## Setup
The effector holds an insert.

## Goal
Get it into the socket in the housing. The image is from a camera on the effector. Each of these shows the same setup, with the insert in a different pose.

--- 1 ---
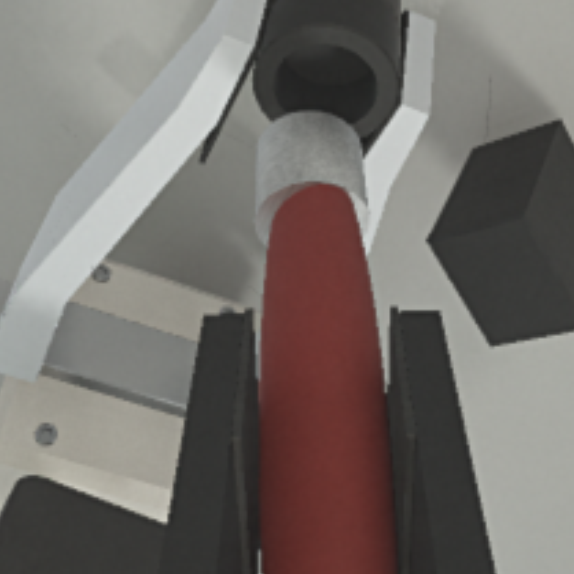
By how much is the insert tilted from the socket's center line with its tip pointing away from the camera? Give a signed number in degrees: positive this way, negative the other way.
0
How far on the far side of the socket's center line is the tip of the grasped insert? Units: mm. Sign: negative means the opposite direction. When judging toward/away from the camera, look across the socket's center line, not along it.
3
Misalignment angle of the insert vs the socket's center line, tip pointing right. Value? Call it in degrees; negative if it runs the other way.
-7
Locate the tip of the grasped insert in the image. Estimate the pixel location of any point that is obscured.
(308, 149)
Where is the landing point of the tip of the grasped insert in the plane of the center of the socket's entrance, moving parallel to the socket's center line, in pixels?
(314, 104)
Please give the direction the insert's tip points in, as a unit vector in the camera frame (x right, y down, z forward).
[-0.03, -0.68, 0.74]

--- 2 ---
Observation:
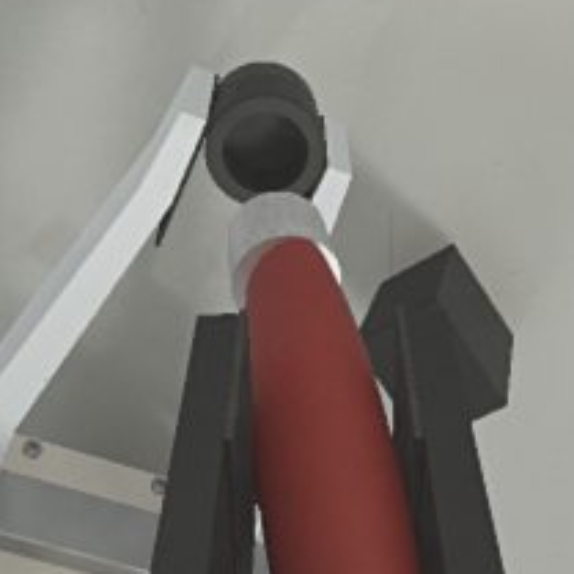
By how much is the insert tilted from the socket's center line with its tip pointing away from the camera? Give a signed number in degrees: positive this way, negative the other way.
-2
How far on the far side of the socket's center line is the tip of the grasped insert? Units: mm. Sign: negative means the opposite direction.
1
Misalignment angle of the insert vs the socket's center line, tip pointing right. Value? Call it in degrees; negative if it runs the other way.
-3
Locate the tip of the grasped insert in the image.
(276, 235)
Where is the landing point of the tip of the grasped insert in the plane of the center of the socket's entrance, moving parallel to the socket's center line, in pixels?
(270, 161)
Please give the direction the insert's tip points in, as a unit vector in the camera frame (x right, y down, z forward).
[-0.12, -0.40, 0.91]

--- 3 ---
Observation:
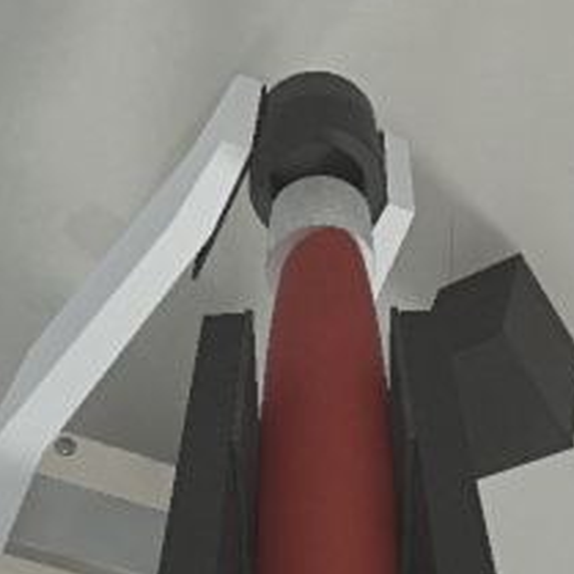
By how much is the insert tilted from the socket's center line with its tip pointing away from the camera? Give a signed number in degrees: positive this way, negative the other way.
0
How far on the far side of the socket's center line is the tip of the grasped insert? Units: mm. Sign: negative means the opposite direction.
0
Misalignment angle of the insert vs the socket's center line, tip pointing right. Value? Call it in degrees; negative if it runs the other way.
1
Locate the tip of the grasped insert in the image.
(319, 218)
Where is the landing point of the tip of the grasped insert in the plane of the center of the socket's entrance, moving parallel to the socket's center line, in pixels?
(318, 188)
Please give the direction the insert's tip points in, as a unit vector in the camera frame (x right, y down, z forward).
[0.01, -0.45, 0.89]

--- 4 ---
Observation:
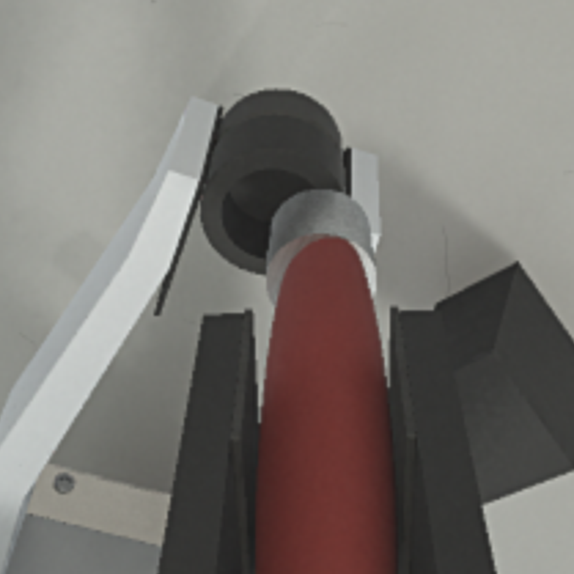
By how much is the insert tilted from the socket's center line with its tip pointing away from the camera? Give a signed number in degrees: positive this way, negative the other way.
3
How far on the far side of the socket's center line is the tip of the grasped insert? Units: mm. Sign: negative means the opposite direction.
2
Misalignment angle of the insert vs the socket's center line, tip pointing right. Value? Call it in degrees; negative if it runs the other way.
0
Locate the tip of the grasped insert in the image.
(320, 232)
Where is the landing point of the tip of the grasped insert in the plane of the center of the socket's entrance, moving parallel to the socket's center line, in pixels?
(320, 230)
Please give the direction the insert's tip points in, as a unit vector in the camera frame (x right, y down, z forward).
[0.01, -0.41, 0.91]
